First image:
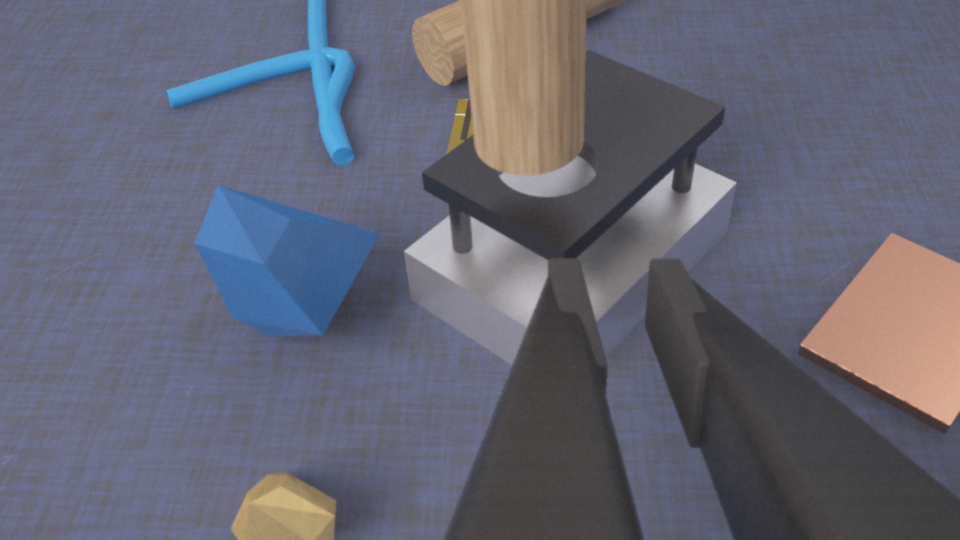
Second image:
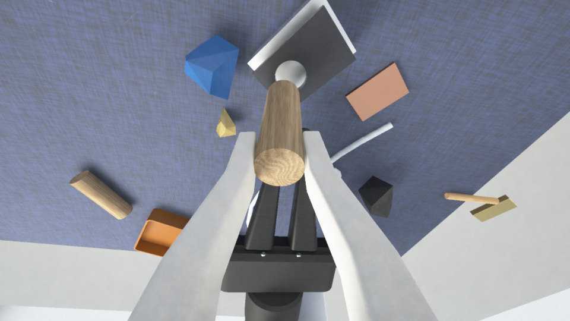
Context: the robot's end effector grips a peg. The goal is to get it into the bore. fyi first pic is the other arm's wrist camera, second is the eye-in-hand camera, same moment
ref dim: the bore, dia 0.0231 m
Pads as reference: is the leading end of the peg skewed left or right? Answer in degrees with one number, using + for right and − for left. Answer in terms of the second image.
+3
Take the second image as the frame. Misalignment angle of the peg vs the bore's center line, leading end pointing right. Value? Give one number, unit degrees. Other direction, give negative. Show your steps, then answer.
Leading end at [283, 95]
50 mm back along its center line: [280, 136]
If it were straight, that would be at [283, 135]
The difference has a component of 2.5 px left
At about 1.89 px/mm, that's 2.5 / 1.89 = 1.3 mm
Its rear end leans asin(1.3 / 50) = 1° that way, so its leading end points right
Answer: +1
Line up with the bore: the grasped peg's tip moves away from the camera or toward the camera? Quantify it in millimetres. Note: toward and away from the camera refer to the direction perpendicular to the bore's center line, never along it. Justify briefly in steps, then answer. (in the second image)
The second image: leading end at [283, 95], bore at [290, 77]
The first image: leading end at [528, 139], bore at [546, 162]
Let g be the gap along the axis, d the offset away from the second image's camera, and s the offset to the right in the second image
s ≈ -5.9 mm
In the second image it looks 11.7 mm out along the axis: 0.33 g + 0.94 d + 0.05 s = 11.7
In the first image it looks 4.8 mm out along the axis: 0.77 g - 0.62 d + 0.16 s = 4.8
Solving: g = 13.8 mm, d = 7.9 mm
Answer: toward, 7.9 mm
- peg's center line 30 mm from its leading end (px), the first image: [523, 10]
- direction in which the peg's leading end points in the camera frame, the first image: [0.07, 0.69, 0.73]
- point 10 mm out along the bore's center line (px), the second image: [291, 82]
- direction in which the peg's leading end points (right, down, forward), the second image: [0.02, -0.65, 0.76]
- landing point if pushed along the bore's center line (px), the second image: [283, 88]
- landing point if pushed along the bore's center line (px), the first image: [529, 189]
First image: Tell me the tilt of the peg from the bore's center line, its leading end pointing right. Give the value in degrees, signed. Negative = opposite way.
+1
